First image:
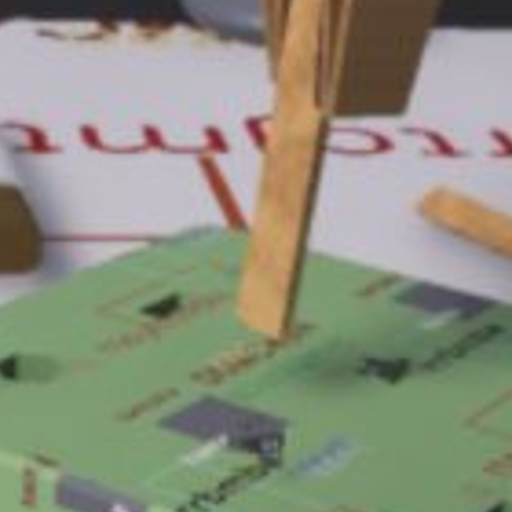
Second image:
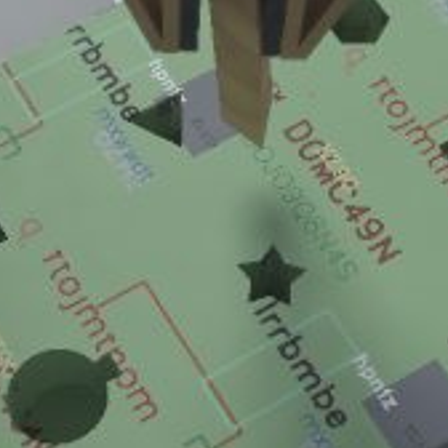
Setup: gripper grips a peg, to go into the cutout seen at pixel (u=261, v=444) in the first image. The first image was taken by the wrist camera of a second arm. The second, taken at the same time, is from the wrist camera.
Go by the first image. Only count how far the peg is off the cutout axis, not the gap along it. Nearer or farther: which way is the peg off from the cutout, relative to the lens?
Farther

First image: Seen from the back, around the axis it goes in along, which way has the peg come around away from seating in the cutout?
Clockwise

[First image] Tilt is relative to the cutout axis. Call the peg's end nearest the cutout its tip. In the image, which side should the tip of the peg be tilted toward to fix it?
Right

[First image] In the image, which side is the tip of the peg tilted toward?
Left

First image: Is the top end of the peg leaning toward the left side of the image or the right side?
Right side
